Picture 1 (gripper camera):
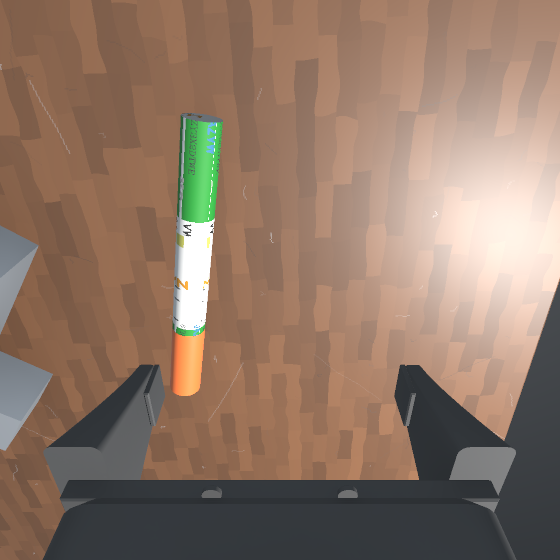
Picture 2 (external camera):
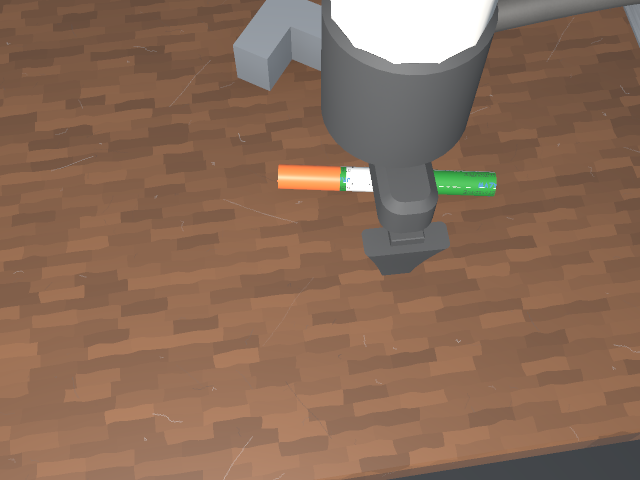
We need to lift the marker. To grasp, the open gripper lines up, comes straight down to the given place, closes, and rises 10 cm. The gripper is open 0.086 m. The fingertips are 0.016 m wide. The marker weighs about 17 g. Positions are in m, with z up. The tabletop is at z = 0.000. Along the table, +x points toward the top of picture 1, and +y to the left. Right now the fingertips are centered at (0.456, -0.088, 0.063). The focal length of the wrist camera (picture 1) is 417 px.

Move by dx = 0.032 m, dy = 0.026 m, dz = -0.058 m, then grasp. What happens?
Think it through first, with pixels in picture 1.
Open fingertips: (127, 236) and (318, 236)
Their height above the table: 0.006 m
Way in: clear.
The fingers overlap it by 0.011 m from their tips.
Width at the pads: 0.020 m
Once gripped, the pads press on it head-on.
Weight: about 17 g
Center of mass: (192, 275), 0.019 m horizontally from the middle of where it's gripped
The pads can hold that.
Answer: It's held firmly, and lifts cleanly.

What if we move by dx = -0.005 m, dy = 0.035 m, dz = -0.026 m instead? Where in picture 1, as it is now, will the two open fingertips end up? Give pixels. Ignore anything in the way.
(97, 345) and (297, 345)

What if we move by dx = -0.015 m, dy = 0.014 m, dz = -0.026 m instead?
(150, 363) and (347, 363)

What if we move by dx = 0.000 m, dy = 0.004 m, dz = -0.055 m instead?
(182, 300) and (361, 300)

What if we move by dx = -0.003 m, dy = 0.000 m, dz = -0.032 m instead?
(181, 333) and (377, 333)

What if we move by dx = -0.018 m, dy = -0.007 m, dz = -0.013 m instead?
(192, 390) and (398, 390)

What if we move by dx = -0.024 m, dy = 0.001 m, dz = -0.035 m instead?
(187, 365) and (370, 365)

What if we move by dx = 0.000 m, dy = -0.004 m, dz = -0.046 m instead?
(195, 309) and (380, 310)

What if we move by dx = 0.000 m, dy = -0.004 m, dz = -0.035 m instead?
(191, 324) and (386, 324)
